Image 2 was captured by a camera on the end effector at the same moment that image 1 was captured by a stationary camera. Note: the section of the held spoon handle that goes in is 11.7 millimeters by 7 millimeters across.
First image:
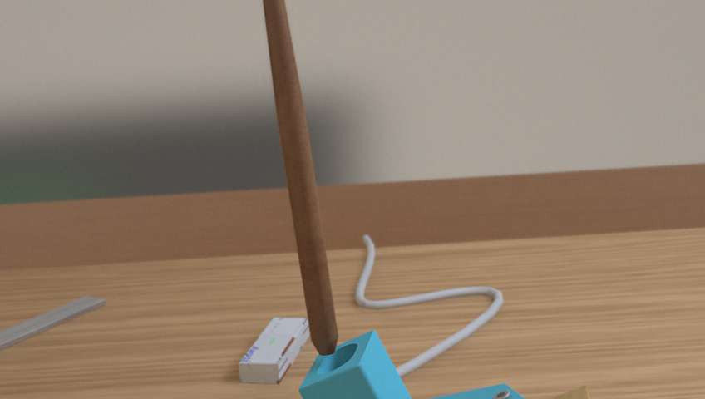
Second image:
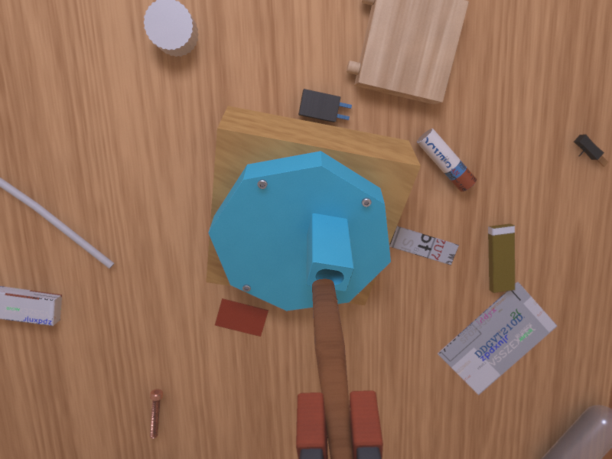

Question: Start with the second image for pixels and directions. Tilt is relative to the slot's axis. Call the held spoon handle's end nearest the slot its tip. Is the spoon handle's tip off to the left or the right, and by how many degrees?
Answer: The left, 1.9°
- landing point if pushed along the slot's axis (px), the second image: (322, 280)
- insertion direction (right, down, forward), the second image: [0.01, -0.59, 0.81]
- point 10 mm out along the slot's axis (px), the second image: (330, 290)
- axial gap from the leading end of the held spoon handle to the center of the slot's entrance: 2.0 mm
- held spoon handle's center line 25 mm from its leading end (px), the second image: (325, 304)

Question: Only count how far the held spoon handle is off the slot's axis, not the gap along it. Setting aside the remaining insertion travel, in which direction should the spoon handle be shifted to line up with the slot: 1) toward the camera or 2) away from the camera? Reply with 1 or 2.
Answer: 1

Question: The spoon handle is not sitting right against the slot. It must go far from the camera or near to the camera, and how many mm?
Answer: Near to the camera, by 1.9 mm.

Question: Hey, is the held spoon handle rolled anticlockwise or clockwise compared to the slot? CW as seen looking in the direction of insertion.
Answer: anticlockwise

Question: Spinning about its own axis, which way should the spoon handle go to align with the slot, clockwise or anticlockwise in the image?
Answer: It should go clockwise.
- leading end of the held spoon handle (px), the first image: (326, 350)

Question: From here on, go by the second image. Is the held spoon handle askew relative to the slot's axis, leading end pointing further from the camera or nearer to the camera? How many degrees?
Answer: 19.6 degrees further
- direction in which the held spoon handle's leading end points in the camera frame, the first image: [0.14, 0.98, 0.15]
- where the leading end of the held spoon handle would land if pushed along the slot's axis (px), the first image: (330, 357)
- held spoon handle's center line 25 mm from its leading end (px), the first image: (312, 256)
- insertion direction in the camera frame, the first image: [0.46, 0.88, 0.12]
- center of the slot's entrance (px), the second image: (329, 277)
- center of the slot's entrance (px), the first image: (337, 358)
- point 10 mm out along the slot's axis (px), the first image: (318, 324)
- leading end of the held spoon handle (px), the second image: (322, 282)
